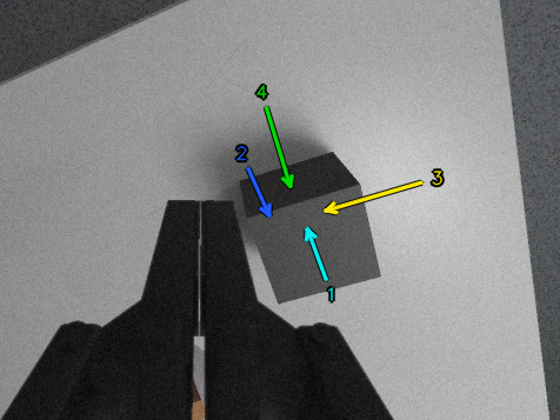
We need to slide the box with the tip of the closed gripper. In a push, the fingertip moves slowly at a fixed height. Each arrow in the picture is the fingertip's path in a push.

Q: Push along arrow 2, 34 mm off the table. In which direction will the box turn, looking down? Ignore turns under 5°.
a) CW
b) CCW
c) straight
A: b
